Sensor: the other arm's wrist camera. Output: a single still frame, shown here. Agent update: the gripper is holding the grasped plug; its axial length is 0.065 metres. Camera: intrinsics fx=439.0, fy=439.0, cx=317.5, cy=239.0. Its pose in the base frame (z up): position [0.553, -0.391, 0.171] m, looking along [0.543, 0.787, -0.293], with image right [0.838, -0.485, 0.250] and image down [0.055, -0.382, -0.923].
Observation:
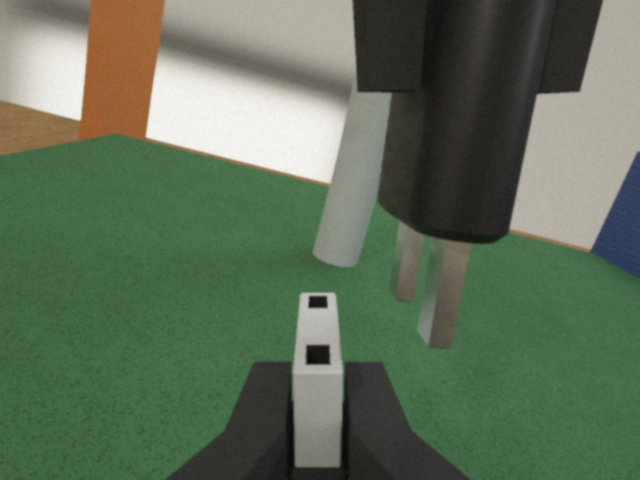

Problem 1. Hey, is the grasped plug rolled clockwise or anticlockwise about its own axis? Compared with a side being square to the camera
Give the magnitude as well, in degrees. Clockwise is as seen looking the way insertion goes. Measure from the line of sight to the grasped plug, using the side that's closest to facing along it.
19.5° anticlockwise
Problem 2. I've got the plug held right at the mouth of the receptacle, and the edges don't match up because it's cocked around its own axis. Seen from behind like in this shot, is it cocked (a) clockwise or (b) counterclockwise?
b
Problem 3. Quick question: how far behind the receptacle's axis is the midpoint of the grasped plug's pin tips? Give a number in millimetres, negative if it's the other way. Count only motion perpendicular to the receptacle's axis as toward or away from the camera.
0
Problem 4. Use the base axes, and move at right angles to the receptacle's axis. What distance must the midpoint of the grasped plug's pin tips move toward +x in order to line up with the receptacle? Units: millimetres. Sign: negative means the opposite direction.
-15
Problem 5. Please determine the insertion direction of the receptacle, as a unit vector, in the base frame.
[0.21, -0.13, -0.97]
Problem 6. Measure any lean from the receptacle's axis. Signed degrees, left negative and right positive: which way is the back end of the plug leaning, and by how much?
+5.7°
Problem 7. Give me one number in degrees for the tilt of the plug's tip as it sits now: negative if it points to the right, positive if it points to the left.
+5.7°
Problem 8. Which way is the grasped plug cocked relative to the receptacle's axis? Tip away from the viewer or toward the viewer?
Toward
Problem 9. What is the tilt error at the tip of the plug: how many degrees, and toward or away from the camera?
6.0° toward the camera
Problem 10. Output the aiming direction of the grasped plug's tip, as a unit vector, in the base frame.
[0.07, -0.16, -0.99]
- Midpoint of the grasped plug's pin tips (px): (414, 317)
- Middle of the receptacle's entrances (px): (318, 325)
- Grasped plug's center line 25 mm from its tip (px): (435, 190)
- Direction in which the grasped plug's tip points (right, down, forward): [-0.11, 0.97, 0.20]
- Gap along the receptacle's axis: 3 mm
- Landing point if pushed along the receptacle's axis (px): (413, 331)
